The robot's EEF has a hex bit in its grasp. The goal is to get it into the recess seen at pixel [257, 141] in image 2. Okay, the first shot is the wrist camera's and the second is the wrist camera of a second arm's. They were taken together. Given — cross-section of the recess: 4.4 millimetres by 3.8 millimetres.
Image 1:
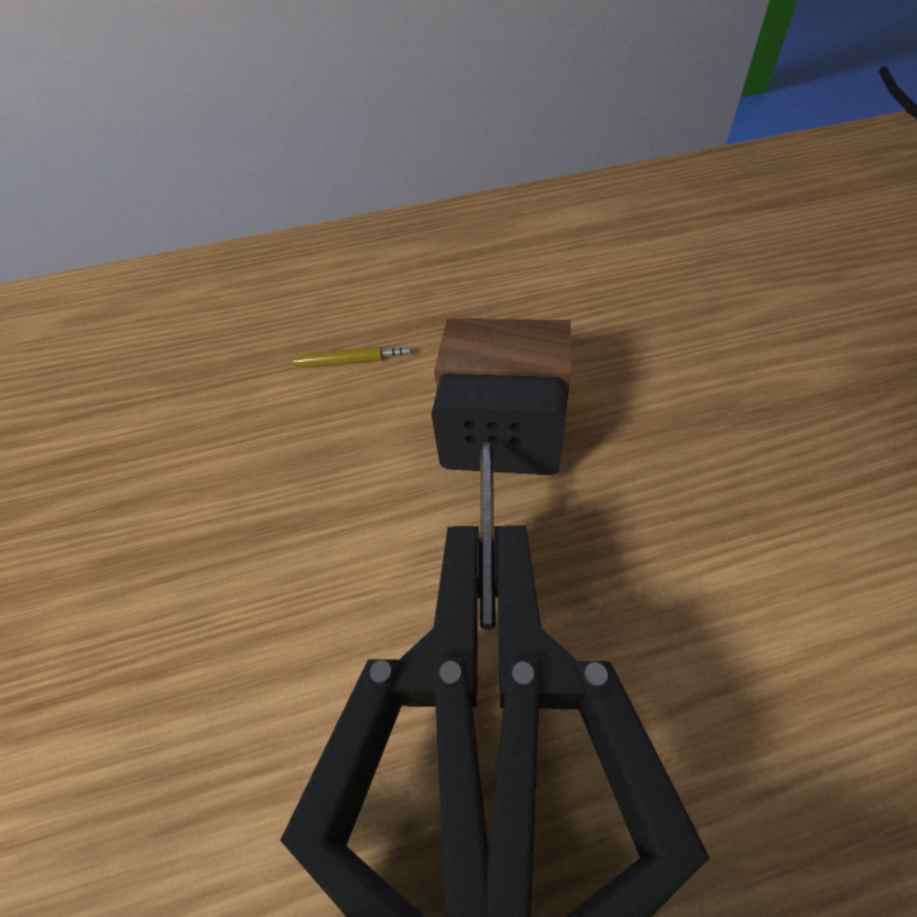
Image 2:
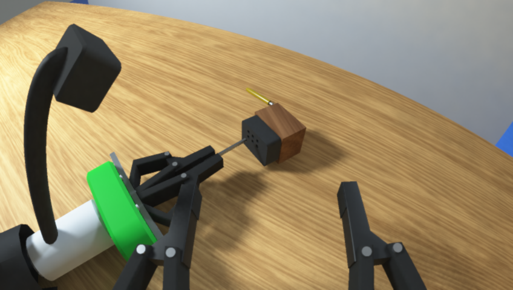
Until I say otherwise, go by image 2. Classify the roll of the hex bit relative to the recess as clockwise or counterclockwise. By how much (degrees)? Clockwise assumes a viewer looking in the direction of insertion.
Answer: Hard to tell from this view: probably between 25 degrees clockwise and 5 degrees counterclockwise. A closer look or another angle would help.

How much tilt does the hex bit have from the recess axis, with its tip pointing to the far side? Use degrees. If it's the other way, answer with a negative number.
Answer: 4

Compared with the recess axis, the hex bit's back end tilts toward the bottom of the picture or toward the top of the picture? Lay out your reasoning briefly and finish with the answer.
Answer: Tip at [245, 139]
20 mm back along its center line: [229, 148]
If it were straight, that would be at [228, 147]
The difference has a component of 1.6 px toward the bottom of the picture
At about 1.06 px/mm, that's 1.6 / 1.06 = 1.5 mm
Its back end leans asin(1.5 / 20) = 4° that way, so its tip points toward the top of the picture
=> down

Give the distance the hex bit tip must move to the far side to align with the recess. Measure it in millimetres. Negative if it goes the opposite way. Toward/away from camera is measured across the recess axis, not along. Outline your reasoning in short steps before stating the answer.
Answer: Image 2: tip at [245, 139], recess at [257, 141]
Image 1: tip at [486, 445], recess at [516, 427]
Let g be the gap along the axis, d the offset away from image 2's camera, and s the offset downward in image 2
s ≈ -6.2 mm
In image 2 it looks 9.5 mm out along the axis: 0.9 g + 0.43 d + 0.01 s = 9.5
In image 1 it looks -8.8 mm across the axis (right is positive): -0.58 d + 0.82 s = -8.8
Solving: g = 7.6 mm, d = 6.4 mm
=> -6.4
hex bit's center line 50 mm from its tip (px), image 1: [487, 591]
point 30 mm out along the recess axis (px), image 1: [509, 502]
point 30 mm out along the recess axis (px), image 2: [230, 153]
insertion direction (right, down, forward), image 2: [0.82, -0.39, 0.41]
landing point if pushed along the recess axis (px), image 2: [252, 136]
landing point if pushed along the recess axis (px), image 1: [489, 428]
